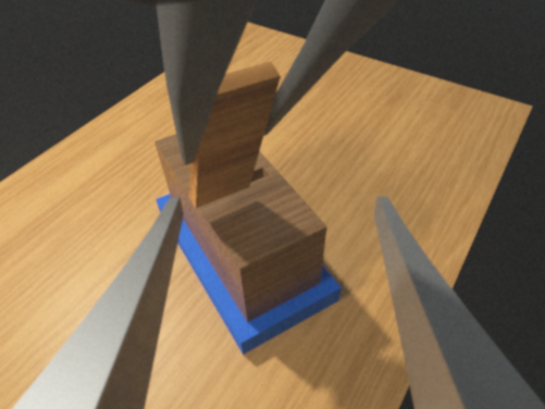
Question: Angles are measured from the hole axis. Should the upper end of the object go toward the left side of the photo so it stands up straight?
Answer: Yes
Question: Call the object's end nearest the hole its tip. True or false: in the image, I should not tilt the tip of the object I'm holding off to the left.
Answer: True
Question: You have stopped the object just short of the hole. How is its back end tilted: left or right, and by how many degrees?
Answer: Right, 9°
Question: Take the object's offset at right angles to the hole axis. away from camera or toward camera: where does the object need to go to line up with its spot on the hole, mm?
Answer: away from camera, 17 mm
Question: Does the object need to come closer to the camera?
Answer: No.
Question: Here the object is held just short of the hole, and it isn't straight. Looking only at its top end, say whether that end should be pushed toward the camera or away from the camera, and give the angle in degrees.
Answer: Away from the camera, 18°
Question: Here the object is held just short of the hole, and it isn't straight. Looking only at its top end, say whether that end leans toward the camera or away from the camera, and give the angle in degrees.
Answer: Toward the camera, 18°
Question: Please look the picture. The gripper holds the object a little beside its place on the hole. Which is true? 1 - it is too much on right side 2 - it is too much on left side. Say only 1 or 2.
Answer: 2
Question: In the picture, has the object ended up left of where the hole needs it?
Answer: Yes
